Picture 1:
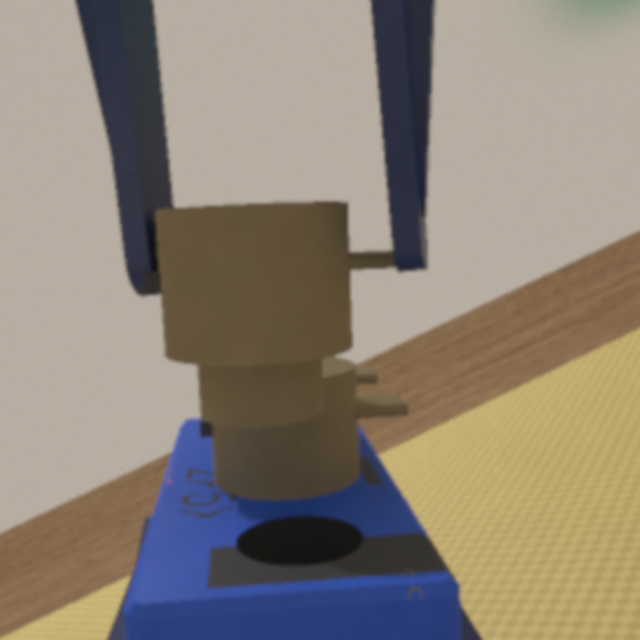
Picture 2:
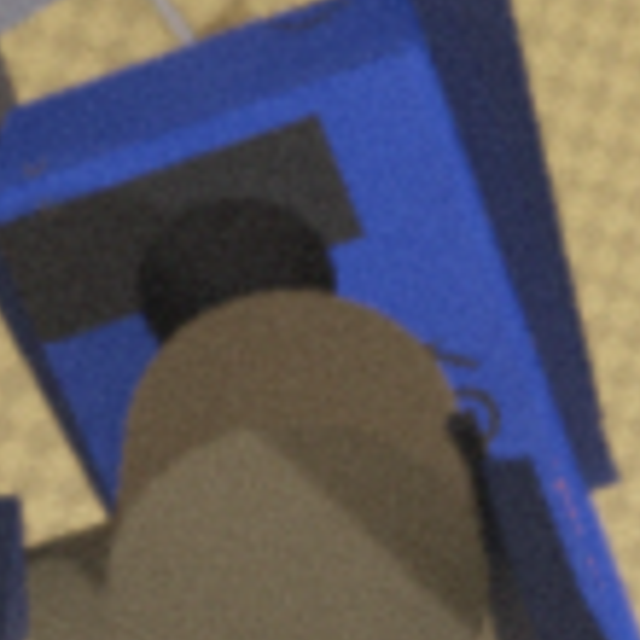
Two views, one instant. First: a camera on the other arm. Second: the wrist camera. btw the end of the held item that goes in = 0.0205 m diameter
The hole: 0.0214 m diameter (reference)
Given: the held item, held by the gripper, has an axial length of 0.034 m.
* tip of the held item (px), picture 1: (262, 412)
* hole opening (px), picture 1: (299, 538)
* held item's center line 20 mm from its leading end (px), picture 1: (256, 292)
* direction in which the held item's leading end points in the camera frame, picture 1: [0.04, 0.99, 0.13]
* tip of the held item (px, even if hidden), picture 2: (292, 387)
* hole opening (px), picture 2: (237, 289)
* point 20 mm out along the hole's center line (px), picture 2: (236, 381)
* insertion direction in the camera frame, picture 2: [-0.02, -0.31, 0.95]
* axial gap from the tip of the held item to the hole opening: 21.5 mm
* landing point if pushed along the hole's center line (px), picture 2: (288, 288)
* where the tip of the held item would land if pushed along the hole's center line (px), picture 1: (269, 537)

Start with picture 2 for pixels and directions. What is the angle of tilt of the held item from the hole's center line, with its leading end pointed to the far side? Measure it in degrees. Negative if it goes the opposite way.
0
